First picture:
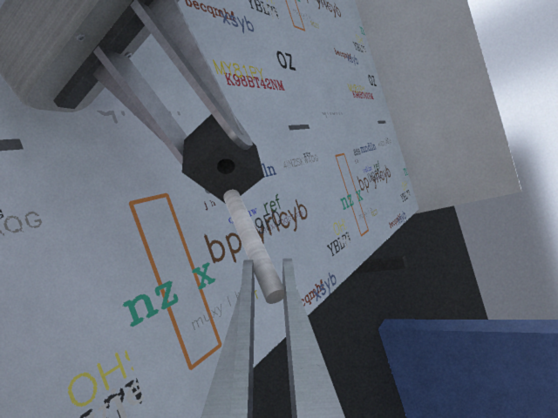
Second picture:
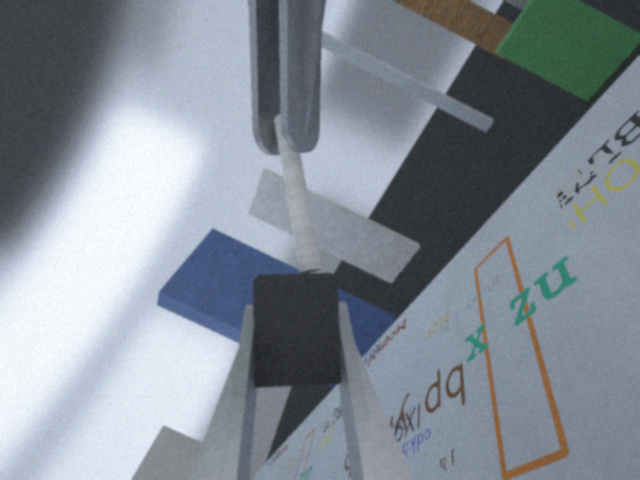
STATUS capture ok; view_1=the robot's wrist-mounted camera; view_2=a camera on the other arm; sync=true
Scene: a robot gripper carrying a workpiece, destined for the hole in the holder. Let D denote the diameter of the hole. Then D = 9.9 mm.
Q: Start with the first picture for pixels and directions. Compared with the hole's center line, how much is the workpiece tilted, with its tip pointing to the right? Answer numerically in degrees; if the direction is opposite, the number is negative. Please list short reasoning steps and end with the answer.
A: Tip at [231, 196]
50 mm back along its center line: [258, 257]
If it were straight, that would be at [239, 261]
The difference has a component of 19.8 px to the right
At about 2.12 px/mm, that's 19.8 / 2.12 = 9.3 mm
Its back end leans asin(9.3 / 50) = 11° that way, so its tip points to the left
=> -11
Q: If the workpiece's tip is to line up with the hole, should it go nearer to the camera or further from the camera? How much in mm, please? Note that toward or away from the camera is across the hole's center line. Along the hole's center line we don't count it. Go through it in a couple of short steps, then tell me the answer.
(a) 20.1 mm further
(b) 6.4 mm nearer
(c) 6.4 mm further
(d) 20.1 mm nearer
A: The first picture: tip at [231, 196], hole at [226, 166]
The second picture: tip at [310, 271], hole at [281, 274]
Let g be the gap along the axis, d the offset away from the first picture's camera, and s the offset to the right in the first picture
s ≈ 1.0 mm
In the first picture it looks 17.4 mm out along the axis: 0.55 g + 0.84 d = 17.4
In the second picture it looks 1.0 mm out along the axis: 1.0 g = 1.0
Solving: g = 1.0 mm, d = 20.1 mm
=> d
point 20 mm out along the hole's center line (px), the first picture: [228, 188]
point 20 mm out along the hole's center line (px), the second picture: [280, 222]
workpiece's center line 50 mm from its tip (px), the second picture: [291, 164]
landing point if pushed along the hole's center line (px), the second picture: [310, 273]
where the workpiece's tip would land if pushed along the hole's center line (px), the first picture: [231, 195]
